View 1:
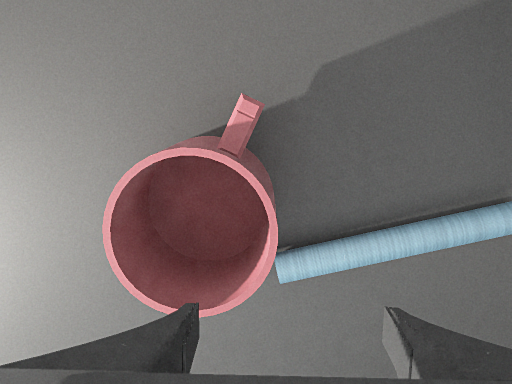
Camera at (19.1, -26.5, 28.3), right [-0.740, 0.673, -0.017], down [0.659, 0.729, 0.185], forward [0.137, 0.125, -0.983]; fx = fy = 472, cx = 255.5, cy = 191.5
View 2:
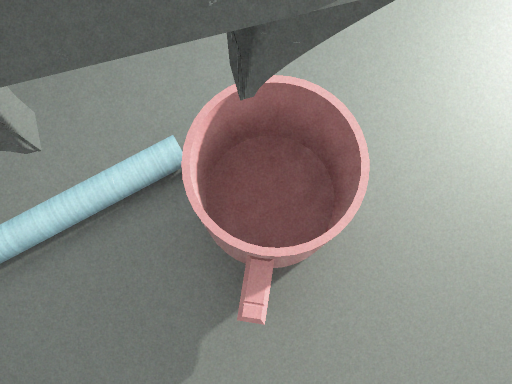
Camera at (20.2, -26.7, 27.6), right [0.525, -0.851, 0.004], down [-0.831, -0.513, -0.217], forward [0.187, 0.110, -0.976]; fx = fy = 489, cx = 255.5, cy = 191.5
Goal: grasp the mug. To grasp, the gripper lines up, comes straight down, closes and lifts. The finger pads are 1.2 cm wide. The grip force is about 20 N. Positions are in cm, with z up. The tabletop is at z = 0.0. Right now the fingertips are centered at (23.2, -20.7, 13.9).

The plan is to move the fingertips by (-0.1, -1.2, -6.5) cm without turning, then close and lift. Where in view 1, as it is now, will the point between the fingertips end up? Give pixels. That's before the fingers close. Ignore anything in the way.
(267, 237)

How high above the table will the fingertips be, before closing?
7.4 cm

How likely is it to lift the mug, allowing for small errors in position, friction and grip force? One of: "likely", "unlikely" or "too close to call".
too close to call
